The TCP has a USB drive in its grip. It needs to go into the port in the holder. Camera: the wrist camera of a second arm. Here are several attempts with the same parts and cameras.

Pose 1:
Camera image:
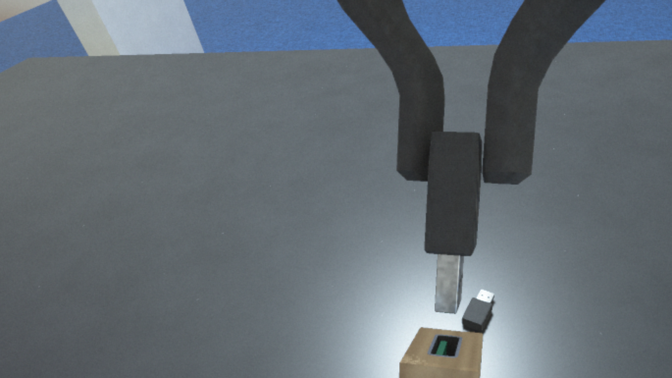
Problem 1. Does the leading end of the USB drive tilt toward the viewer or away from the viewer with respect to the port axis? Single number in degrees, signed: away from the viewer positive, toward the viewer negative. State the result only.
0
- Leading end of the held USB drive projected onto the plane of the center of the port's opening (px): (446, 345)

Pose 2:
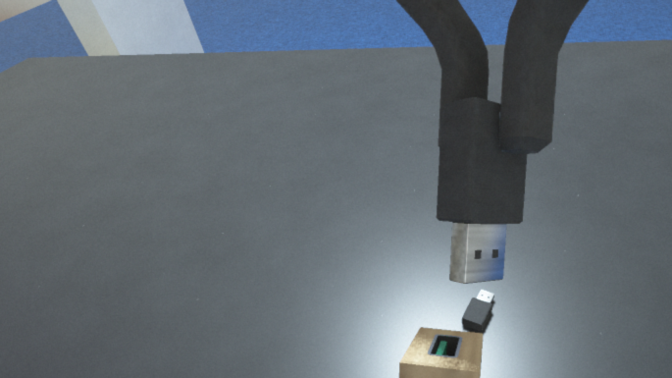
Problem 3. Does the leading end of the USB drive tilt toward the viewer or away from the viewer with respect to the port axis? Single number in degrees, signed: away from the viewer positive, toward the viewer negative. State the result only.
-2
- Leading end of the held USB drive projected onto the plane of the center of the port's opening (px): (472, 348)

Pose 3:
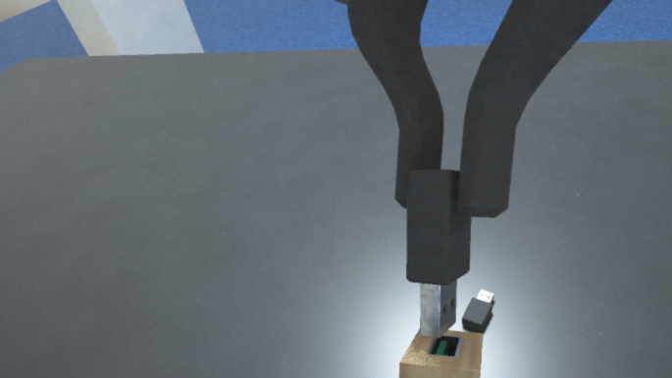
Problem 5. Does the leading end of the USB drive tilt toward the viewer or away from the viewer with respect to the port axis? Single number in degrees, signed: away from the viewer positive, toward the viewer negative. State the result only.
0
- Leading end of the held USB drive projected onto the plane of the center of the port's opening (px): (438, 338)

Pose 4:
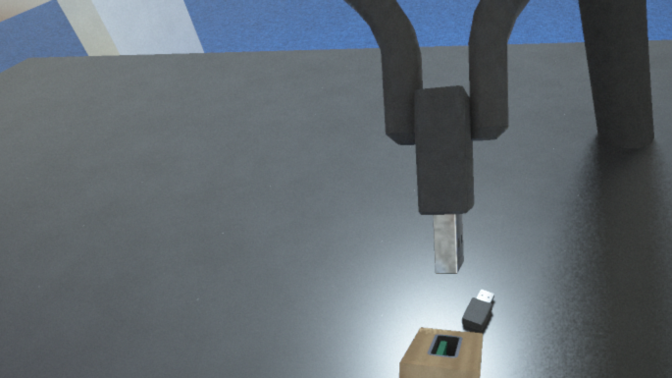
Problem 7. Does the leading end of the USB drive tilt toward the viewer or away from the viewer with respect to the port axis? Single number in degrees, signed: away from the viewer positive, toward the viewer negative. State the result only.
2
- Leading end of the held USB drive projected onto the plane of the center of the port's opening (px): (445, 345)

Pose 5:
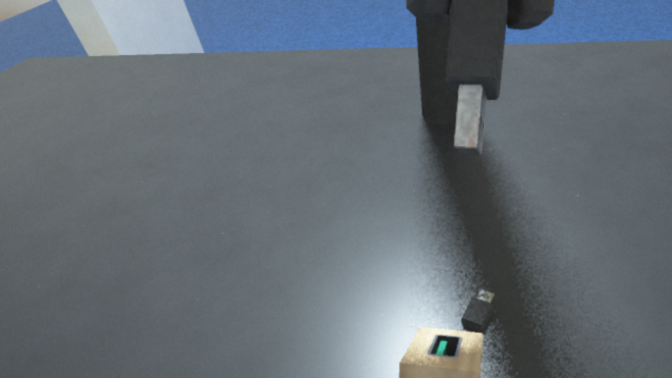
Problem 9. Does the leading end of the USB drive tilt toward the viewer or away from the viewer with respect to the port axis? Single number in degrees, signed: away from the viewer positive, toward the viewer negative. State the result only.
-1
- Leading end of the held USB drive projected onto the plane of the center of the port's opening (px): (456, 343)

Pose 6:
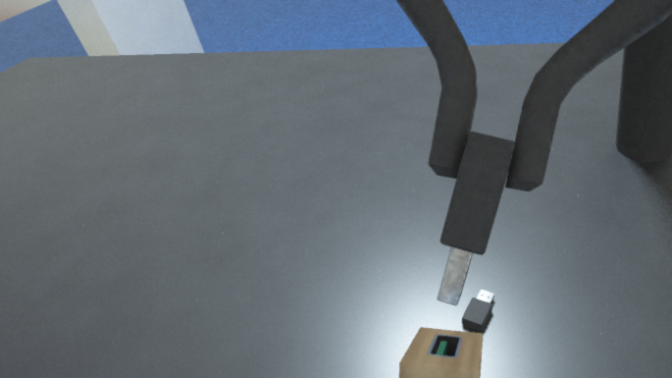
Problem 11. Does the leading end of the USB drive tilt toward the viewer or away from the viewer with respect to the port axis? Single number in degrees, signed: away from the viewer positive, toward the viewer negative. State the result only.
0
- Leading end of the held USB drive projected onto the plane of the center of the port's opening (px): (447, 338)

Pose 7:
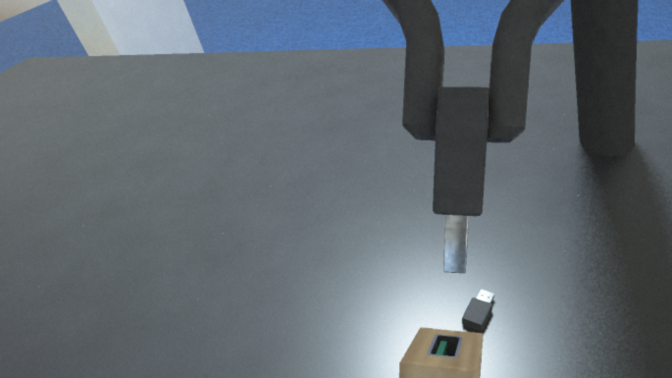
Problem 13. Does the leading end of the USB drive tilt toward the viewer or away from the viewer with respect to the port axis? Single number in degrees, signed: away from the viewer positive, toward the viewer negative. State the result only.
6
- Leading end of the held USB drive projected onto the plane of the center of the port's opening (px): (450, 343)

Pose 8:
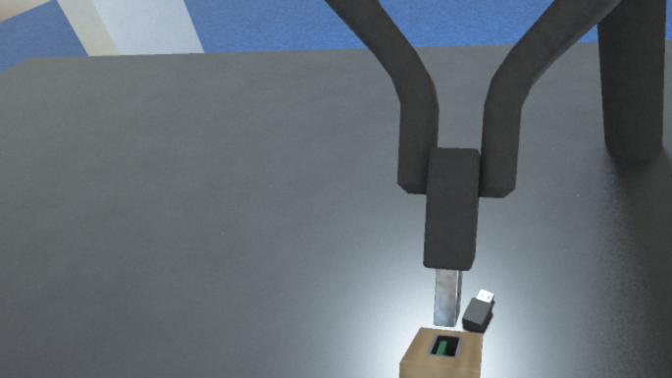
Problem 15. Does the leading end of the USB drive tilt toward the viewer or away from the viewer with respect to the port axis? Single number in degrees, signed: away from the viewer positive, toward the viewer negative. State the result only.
0
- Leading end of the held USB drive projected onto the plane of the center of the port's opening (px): (445, 345)
